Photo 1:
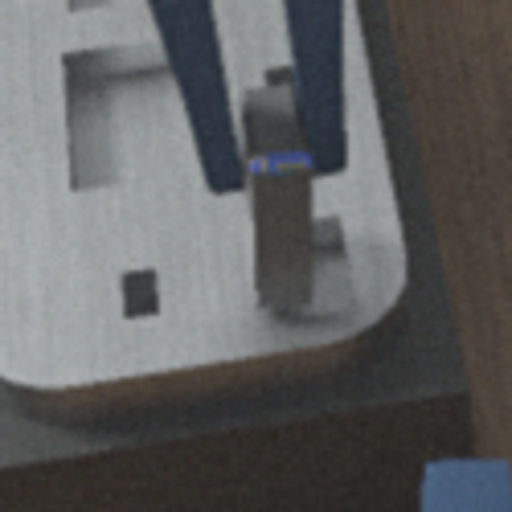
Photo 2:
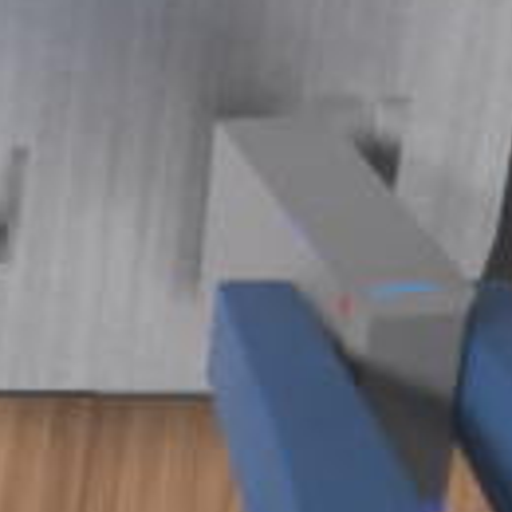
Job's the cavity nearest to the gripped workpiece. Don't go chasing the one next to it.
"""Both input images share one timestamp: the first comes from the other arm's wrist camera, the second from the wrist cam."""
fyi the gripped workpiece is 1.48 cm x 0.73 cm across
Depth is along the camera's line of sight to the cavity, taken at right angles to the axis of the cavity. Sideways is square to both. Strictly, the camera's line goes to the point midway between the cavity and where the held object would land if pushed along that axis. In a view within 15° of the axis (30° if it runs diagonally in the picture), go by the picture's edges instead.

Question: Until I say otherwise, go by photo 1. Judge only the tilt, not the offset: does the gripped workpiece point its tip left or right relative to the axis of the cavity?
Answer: left

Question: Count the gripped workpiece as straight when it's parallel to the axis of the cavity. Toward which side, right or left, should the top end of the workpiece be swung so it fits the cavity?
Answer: left

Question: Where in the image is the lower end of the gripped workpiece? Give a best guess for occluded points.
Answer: [276, 269]

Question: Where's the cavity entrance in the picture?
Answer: [312, 265]

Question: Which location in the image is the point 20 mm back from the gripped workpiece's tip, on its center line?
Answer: [274, 151]

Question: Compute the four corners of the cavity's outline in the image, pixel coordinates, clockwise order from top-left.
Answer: [269, 225], [340, 214], [356, 307], [282, 319]

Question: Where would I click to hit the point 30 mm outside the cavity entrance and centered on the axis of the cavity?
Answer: [283, 88]

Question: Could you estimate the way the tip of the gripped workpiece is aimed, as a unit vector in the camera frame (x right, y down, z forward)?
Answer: [-0.02, 0.73, 0.68]

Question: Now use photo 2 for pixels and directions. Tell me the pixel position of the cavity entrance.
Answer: [321, 212]

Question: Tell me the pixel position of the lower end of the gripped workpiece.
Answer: [255, 214]

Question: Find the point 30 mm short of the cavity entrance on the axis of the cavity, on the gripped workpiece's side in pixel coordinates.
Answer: [464, 466]

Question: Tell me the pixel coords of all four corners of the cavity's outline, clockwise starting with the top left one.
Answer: [266, 93], [409, 96], [373, 326], [235, 323]

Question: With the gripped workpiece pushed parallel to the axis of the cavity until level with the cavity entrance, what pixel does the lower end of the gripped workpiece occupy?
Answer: [253, 211]

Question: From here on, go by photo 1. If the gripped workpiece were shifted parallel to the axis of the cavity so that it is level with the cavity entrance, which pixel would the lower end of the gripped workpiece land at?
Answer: [277, 271]

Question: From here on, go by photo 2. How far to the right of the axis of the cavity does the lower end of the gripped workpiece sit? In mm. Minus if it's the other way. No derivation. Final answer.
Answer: -3.8
